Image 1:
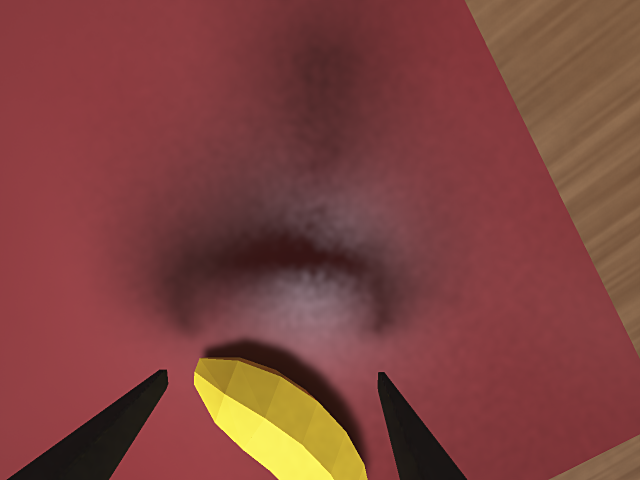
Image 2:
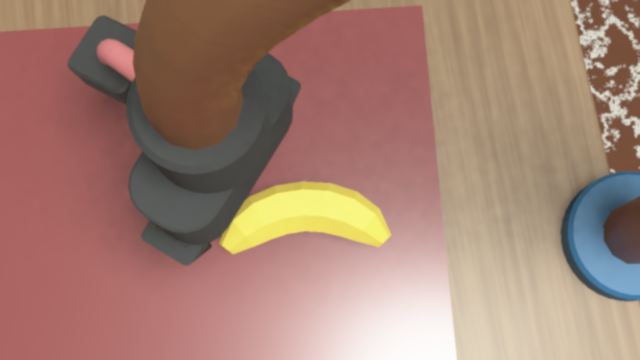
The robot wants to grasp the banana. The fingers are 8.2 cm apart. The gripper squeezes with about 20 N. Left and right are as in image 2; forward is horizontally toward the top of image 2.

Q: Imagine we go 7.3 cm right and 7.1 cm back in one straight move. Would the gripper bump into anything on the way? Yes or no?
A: Yes
